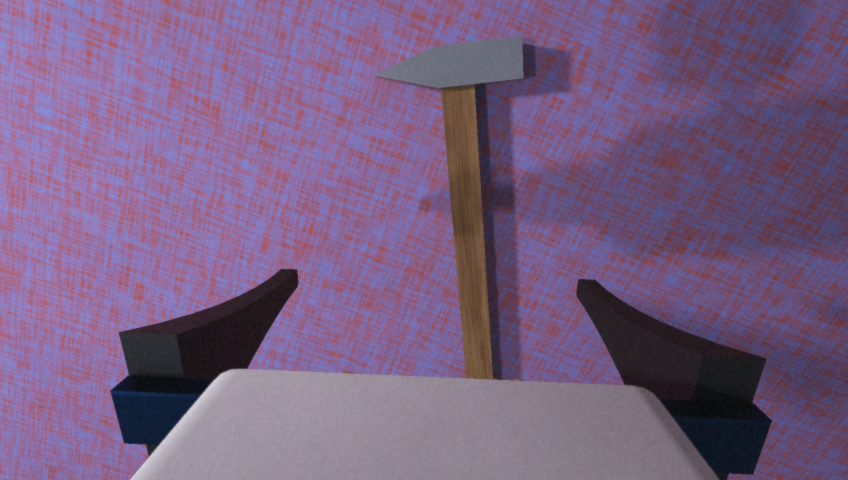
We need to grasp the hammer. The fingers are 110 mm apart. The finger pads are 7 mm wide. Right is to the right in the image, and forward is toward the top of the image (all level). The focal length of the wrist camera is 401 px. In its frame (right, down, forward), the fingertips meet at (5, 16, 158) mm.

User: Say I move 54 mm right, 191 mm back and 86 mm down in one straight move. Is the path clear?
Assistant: Yes

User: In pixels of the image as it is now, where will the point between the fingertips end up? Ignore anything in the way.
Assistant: (508, 474)

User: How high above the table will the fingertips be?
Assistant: 15 mm
